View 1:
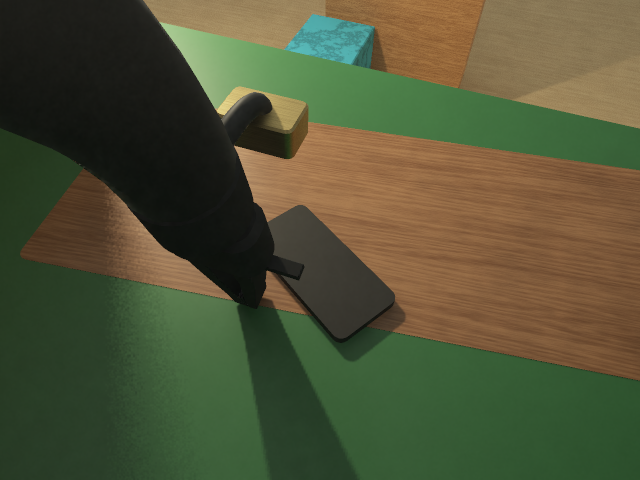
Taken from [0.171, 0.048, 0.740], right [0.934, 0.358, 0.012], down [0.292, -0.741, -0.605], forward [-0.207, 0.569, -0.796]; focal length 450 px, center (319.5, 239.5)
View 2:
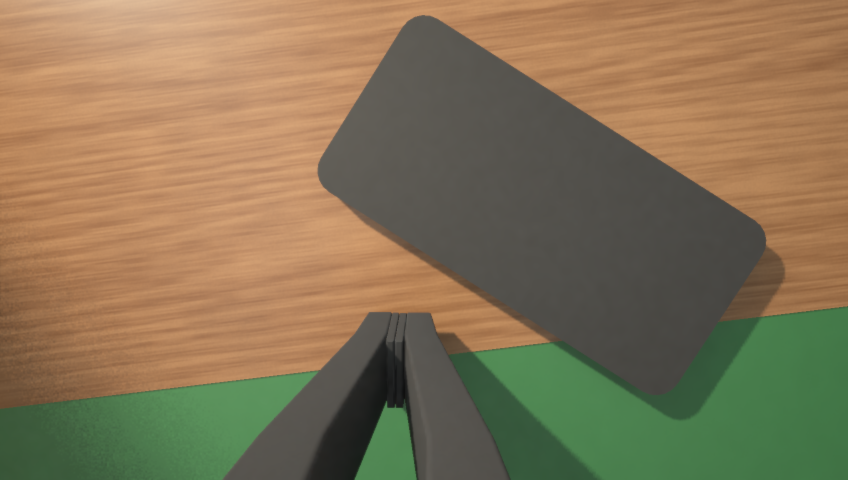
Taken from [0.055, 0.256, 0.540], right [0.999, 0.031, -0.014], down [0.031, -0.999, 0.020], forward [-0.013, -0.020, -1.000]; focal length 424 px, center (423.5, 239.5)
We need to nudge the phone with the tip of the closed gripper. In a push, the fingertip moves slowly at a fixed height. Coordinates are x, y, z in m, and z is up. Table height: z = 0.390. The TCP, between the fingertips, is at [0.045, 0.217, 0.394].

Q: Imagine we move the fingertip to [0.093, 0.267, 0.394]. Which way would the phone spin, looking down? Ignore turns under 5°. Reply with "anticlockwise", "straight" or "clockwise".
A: straight
